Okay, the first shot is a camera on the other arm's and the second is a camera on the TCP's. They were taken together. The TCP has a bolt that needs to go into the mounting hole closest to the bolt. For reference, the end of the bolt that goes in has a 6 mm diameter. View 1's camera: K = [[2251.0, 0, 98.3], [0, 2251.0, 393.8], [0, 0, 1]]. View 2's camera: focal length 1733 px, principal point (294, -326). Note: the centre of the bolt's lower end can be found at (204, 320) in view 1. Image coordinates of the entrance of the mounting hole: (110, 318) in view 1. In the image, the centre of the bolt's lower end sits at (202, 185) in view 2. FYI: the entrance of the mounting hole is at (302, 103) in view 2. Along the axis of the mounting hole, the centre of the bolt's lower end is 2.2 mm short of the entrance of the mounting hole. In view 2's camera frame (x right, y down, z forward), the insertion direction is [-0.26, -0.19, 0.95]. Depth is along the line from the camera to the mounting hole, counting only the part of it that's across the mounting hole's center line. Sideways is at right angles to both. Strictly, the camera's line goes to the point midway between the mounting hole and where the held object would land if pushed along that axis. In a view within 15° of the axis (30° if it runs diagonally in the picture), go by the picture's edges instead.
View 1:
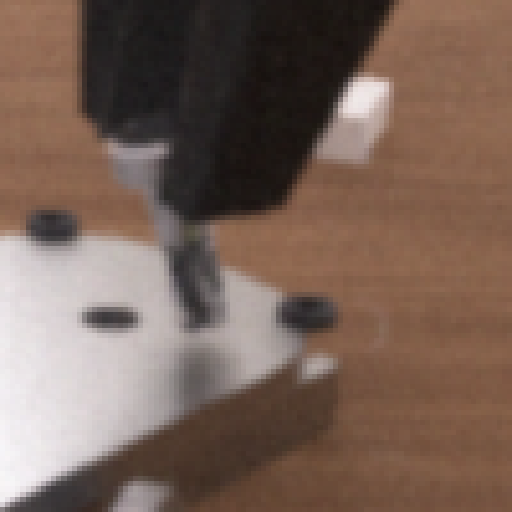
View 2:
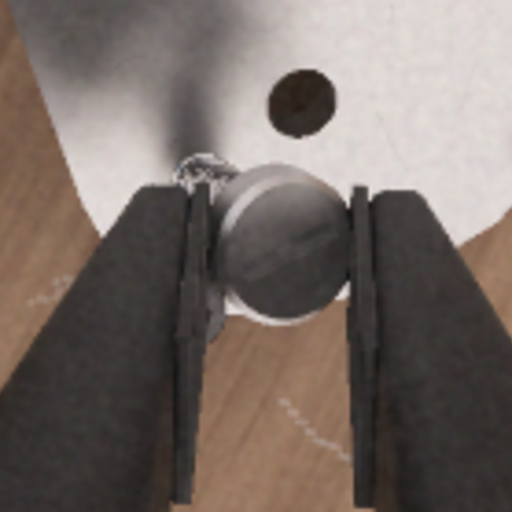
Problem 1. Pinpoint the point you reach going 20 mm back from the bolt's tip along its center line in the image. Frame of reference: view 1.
(164, 148)

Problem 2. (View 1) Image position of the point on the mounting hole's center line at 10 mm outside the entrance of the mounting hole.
(113, 231)

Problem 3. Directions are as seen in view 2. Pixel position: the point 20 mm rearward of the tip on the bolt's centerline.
(279, 243)

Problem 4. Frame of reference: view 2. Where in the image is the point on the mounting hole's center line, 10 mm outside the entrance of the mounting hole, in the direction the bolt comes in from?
(333, 154)

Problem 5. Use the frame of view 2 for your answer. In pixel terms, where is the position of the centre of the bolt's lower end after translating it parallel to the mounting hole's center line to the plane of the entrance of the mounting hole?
(196, 174)

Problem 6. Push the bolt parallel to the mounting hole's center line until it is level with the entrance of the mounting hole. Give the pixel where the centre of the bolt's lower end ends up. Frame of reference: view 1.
(203, 340)

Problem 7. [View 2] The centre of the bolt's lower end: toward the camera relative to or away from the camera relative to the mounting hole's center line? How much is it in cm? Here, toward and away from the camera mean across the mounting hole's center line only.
away, 0.09 cm

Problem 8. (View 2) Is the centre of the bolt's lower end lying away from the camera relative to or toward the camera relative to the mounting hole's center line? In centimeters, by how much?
away, 0.09 cm

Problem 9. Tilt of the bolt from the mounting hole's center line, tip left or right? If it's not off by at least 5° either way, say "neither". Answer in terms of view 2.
left

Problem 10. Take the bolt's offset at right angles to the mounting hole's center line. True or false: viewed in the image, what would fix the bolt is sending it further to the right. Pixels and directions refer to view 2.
True

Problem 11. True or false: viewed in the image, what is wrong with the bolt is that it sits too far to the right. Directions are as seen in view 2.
False

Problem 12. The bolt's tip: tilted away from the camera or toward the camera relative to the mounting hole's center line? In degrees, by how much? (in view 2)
away, 10°

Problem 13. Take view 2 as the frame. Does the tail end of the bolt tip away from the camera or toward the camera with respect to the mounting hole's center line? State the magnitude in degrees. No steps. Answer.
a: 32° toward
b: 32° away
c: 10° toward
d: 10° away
c

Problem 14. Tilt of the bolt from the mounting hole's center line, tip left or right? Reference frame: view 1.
right
